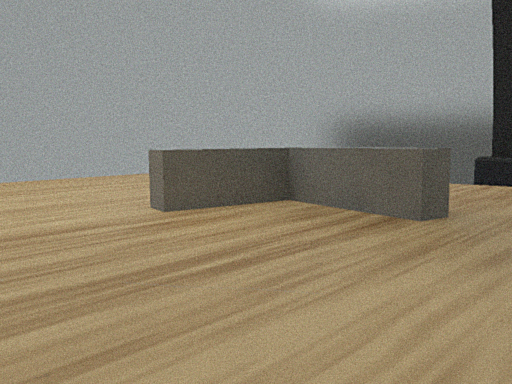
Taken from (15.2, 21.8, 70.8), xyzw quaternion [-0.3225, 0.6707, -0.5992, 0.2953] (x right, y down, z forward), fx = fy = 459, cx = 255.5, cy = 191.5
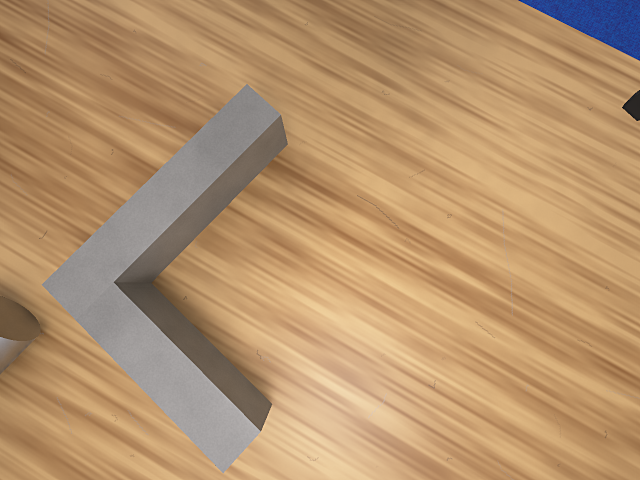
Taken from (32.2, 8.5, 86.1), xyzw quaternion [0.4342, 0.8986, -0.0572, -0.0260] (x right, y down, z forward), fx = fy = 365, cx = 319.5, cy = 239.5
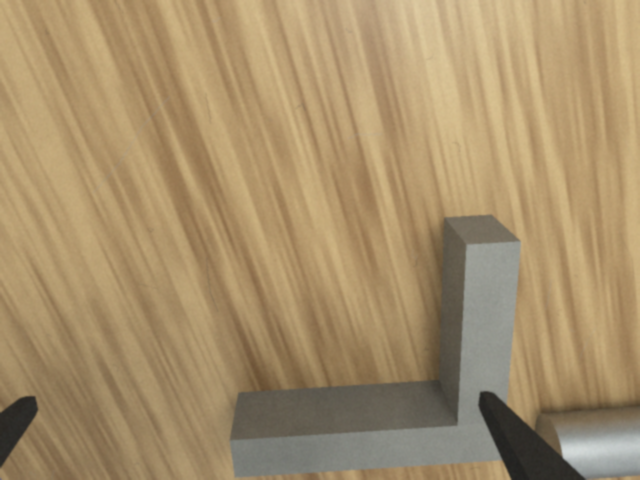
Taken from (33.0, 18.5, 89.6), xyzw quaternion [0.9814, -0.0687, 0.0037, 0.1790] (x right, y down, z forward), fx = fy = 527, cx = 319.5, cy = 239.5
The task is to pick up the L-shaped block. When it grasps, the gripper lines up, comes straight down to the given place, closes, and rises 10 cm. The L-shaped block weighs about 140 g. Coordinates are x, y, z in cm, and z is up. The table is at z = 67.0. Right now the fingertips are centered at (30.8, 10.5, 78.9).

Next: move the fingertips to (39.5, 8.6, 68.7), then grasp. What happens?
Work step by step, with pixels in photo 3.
Open fingertips: (360, 262) and (604, 262)
Their height above the table: 1.7 cm
Way in: clear.
The fingers overlap it by 1.8 cm from their tips.
Width at the pads: 2.1 cm
Once gripped, the pads press on it head-on.
Weight: about 140 g
Center of mass: (407, 383), 6.7 cm horizontally from the middle of where it's gripped
The pads can hold that.
Answer: It's held firmly, and lifts cleanly.
